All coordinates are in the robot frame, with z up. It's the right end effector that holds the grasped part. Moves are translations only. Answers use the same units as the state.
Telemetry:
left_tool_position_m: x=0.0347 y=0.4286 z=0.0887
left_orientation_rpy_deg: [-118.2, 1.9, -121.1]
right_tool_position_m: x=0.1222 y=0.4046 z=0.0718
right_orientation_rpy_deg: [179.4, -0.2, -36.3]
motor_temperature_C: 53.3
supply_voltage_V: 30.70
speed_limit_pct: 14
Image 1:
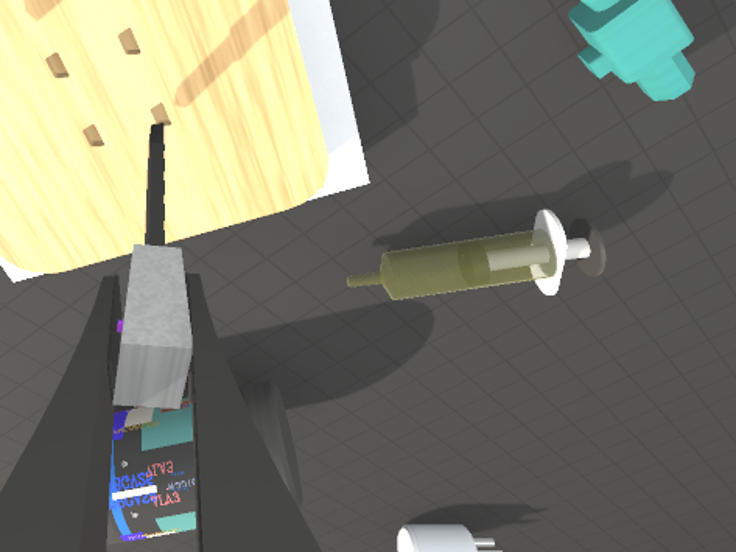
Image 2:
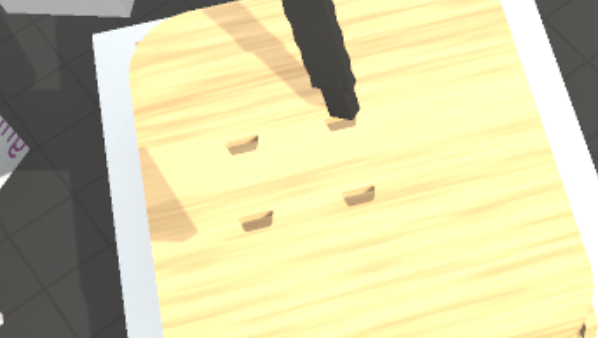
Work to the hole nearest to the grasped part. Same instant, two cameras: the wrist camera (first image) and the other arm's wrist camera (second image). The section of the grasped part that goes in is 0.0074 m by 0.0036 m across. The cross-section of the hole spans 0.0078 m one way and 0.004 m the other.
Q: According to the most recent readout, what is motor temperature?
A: 53.3 C
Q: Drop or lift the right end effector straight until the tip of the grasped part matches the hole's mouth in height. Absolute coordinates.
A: x=0.1222 y=0.4046 z=0.0654
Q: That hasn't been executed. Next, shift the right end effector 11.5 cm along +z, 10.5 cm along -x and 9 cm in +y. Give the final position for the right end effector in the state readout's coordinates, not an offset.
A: x=0.0172 y=0.4946 z=0.1868
